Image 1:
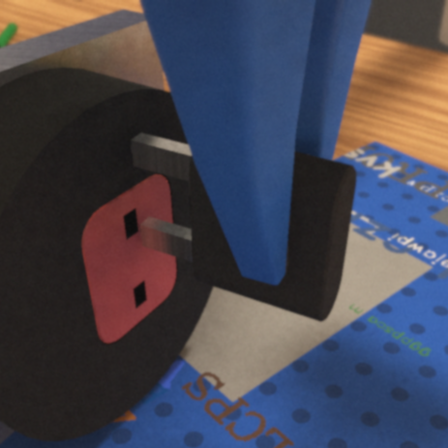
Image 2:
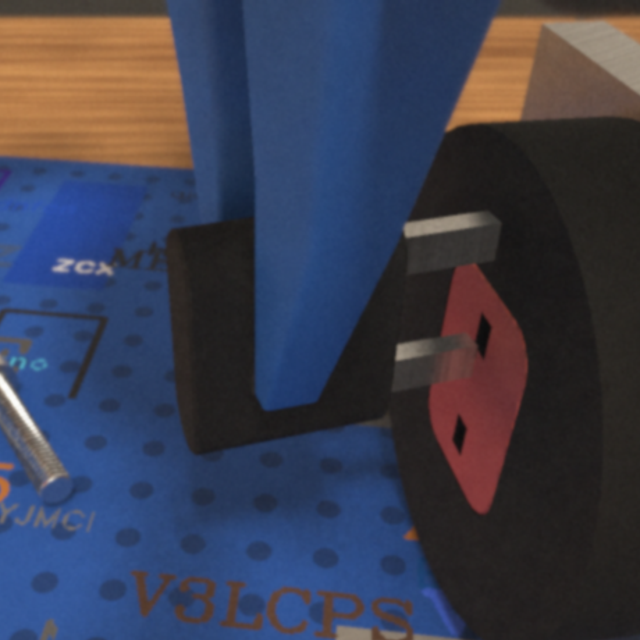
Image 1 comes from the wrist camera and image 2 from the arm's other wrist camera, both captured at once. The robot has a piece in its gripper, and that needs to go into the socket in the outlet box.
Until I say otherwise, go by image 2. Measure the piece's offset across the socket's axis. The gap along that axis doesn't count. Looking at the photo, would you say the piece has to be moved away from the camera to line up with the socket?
Yes

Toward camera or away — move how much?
13.4 mm away from the camera.
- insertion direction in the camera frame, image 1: [-0.86, -0.33, 0.39]
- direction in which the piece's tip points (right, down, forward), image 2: [0.96, -0.18, 0.21]
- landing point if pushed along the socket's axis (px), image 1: (131, 188)
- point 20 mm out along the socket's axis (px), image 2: (359, 397)
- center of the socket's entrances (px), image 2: (470, 387)
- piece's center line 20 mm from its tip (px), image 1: (216, 214)
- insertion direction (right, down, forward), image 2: [0.99, -0.09, 0.13]

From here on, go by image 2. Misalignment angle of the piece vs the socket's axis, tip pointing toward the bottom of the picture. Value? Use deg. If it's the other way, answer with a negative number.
-5
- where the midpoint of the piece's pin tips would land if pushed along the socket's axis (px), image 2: (497, 296)

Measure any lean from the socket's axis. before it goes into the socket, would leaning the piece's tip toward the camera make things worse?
no
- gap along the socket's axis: 2.5 mm
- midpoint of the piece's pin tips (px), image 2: (482, 297)
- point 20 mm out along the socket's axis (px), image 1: (200, 287)

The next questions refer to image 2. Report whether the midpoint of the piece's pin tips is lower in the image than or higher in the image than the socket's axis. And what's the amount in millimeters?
14.7 mm higher
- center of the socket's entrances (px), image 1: (135, 260)
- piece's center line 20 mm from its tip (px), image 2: (364, 318)
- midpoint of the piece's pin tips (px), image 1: (140, 191)
